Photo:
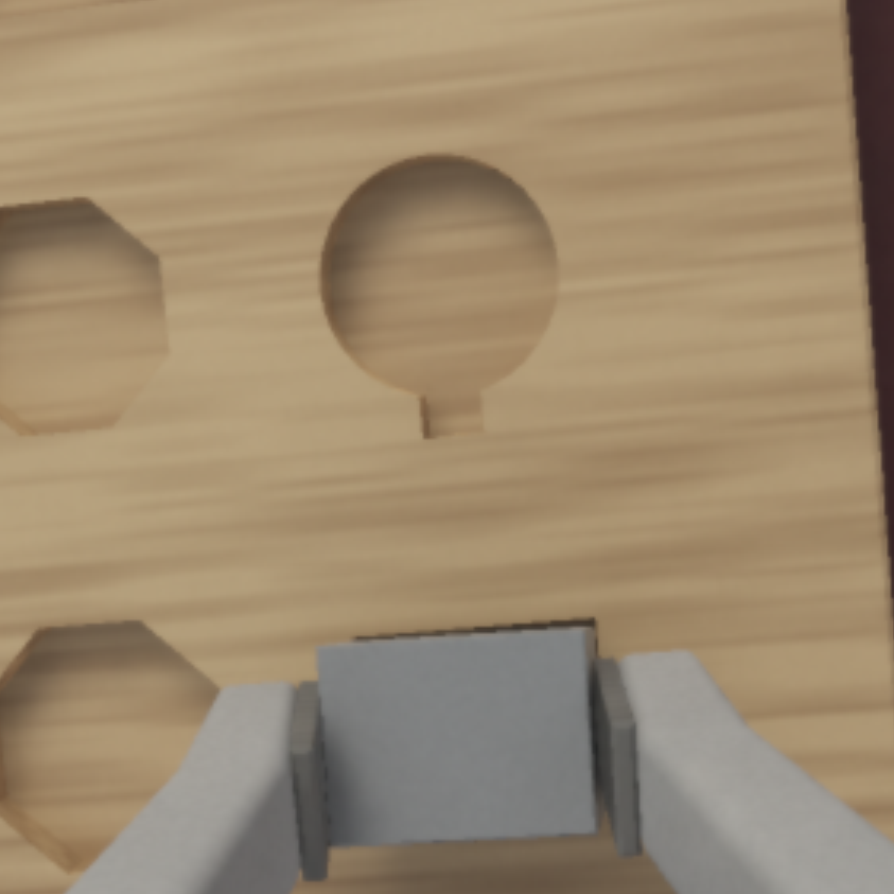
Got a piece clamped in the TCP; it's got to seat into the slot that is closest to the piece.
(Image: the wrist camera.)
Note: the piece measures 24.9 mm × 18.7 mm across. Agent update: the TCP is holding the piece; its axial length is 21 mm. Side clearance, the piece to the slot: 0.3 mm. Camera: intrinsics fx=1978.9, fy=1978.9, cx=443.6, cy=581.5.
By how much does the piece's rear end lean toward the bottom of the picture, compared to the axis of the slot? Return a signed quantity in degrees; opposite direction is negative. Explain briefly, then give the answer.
Leading end at x=478, y=724
20 mm back along its center line: x=456, y=739
If it were straight, that would be at x=455, y=763
The difference has a component of 23.9 px toward the top of the picture
At about 10.68 px/mm, that's 23.9 / 10.68 = 2.2 mm
Its rear end leans asin(2.2 / 20) = 6° that way, so its leading end points toward the bottom of the picture
So: -6

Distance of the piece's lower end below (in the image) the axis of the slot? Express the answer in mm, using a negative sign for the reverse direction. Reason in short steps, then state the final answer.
Leading end at x=478, y=724, slot at x=481, y=719
Gap along the axis ≈ 2.9 mm
Pushed straight in, it lands at x=481, y=719
Its miss has a component of 0.3 px toward the bottom of the picture
Scale that way ≈ 9.52 px/mm
Offset = 0.3 / 9.52 = 0.0 mm
So: 0.0
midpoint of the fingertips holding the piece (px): x=461, y=730
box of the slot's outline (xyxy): [350, 617, 612, 819]
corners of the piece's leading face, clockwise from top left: x=352, y=641, x=593, y=626, x=606, y=809, x=363, y=822
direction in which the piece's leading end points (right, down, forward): [0.12, 0.01, 0.99]
